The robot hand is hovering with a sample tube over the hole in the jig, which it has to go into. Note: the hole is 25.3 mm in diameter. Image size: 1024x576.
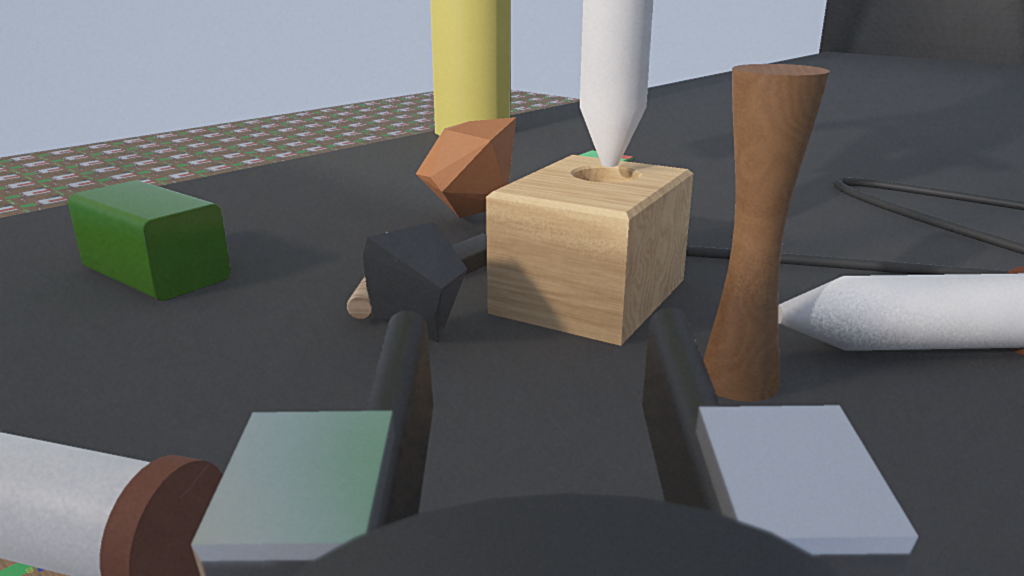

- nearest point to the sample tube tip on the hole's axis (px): (606, 165)
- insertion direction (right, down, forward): [0.00, 0.92, 0.39]
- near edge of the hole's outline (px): (605, 181)
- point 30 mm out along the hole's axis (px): (609, 93)

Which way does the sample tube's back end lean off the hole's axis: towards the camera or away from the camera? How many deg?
0.1 degrees away
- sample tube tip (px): (609, 164)
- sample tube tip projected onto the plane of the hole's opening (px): (609, 172)

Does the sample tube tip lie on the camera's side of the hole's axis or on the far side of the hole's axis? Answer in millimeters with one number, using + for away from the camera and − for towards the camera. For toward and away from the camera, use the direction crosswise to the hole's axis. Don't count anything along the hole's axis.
0.9

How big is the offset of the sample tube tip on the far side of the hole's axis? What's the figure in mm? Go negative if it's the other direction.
0.9
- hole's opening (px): (606, 173)
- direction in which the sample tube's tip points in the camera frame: [0.00, 0.92, 0.39]
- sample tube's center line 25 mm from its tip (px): (613, 98)
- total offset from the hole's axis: 1.6 mm
